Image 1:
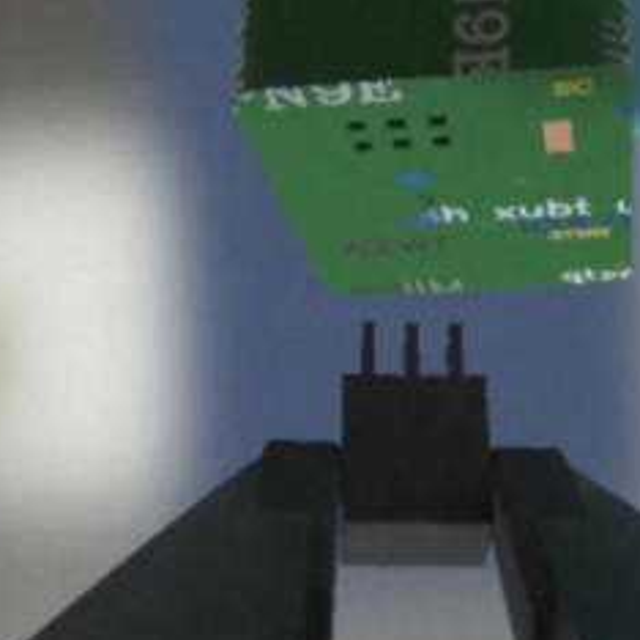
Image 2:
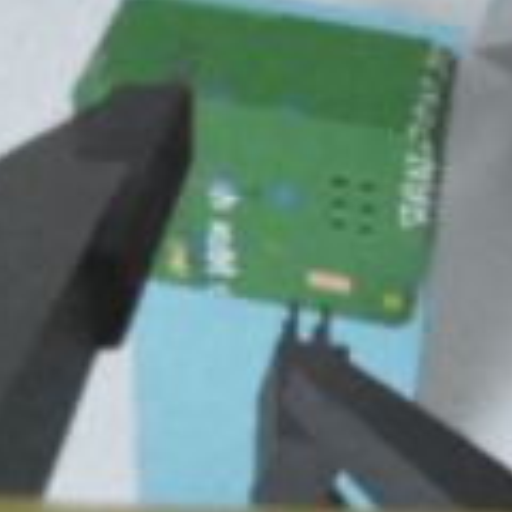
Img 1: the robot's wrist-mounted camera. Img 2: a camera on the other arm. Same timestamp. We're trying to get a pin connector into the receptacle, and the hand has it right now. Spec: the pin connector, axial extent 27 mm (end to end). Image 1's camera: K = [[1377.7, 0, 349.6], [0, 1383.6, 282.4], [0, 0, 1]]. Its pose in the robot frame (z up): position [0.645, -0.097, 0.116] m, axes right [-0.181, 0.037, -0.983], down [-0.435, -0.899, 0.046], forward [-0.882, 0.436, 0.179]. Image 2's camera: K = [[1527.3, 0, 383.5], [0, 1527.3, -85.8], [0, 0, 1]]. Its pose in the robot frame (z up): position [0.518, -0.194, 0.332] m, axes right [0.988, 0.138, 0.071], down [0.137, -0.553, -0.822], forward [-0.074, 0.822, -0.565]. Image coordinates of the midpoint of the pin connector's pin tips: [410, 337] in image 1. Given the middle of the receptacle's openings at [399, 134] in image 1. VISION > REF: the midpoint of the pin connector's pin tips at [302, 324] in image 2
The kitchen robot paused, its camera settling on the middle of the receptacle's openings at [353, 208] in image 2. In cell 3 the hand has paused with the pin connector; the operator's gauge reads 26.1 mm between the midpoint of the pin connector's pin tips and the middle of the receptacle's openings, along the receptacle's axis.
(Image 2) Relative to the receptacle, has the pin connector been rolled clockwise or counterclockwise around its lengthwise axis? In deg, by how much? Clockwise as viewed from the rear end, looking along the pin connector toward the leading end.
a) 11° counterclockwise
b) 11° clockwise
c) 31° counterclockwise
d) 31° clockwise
b

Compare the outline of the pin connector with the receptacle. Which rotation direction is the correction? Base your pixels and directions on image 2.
Counterclockwise

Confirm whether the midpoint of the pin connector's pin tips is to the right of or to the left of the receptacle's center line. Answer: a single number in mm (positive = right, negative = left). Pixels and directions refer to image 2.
-3

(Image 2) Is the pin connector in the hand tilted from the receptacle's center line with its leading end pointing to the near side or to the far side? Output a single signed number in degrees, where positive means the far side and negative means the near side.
-2

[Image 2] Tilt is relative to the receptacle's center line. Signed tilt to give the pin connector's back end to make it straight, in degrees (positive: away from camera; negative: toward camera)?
-2°

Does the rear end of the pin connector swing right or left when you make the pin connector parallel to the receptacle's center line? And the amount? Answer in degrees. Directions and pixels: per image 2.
13° left

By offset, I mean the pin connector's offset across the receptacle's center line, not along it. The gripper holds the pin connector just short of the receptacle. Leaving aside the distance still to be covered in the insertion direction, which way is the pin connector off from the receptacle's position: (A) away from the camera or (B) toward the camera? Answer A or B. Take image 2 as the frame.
A

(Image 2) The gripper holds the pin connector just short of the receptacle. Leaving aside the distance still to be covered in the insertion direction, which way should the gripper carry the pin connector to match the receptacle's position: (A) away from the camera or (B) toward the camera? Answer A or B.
B
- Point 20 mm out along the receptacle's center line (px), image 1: [397, 281]
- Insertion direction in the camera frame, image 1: [0.03, -0.92, 0.39]
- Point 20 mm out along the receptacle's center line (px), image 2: [328, 294]
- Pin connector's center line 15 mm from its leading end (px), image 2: [301, 406]
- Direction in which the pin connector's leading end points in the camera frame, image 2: [-0.03, -0.62, 0.79]
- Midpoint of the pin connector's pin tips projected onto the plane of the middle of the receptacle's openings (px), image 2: [336, 210]
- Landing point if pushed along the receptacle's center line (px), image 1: [412, 145]

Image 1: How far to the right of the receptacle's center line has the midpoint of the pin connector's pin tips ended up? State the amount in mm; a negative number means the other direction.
2

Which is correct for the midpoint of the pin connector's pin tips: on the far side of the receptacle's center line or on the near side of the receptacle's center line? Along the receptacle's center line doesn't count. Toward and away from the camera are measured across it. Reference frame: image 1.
Far side

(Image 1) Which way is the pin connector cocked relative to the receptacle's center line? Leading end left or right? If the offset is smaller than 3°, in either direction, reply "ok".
ok

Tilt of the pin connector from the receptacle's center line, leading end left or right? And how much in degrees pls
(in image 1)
1° left
